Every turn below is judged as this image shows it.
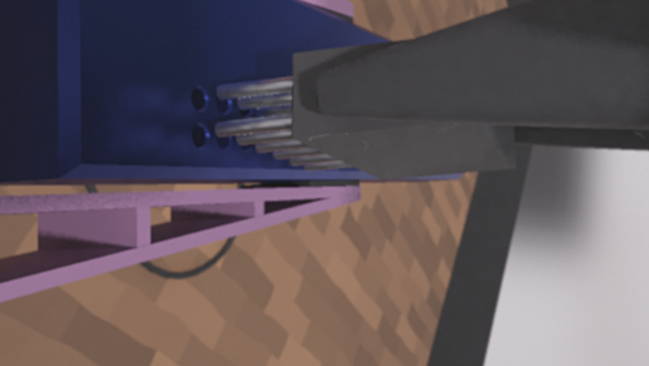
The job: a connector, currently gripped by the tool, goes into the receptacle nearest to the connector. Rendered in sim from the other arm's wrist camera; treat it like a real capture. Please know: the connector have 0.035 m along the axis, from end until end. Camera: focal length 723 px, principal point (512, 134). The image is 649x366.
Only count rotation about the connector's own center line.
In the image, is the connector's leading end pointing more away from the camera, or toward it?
away

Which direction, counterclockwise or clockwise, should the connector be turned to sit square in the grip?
counterclockwise

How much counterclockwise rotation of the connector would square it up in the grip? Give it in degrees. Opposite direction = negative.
9
